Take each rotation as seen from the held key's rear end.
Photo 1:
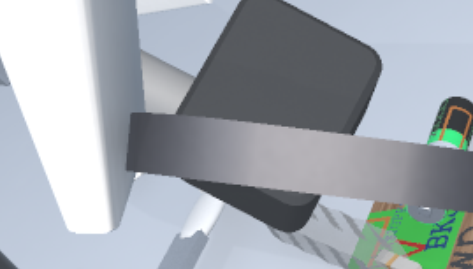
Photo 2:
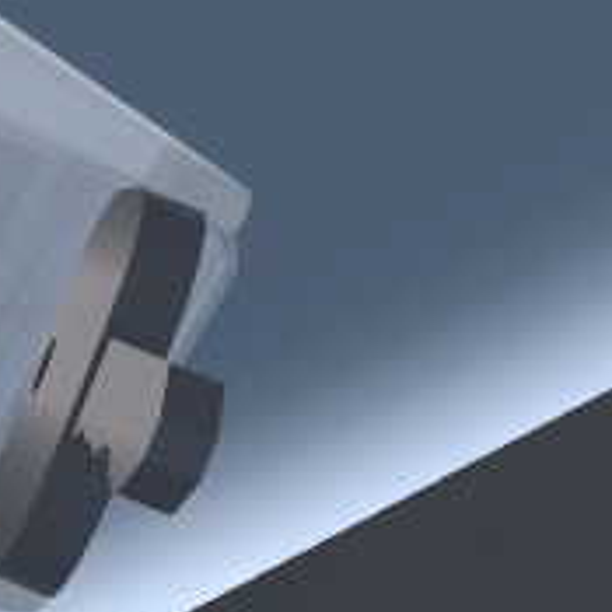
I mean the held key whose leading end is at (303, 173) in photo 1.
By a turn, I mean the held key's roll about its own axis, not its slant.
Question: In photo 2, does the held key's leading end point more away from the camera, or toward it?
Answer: toward

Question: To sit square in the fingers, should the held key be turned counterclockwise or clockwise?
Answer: counterclockwise

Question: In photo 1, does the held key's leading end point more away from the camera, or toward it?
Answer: away
